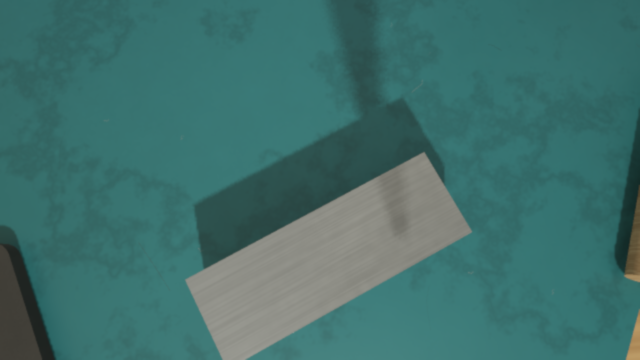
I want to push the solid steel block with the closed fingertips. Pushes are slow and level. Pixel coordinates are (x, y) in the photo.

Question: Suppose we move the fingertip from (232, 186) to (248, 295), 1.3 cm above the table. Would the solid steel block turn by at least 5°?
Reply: Yes.

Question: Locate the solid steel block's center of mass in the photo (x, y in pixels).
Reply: (329, 256)
